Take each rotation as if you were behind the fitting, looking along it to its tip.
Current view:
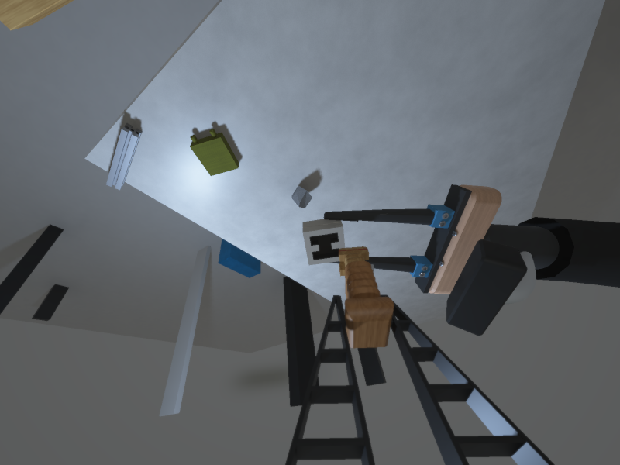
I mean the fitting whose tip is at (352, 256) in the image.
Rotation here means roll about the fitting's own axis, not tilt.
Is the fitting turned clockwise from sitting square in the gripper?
no
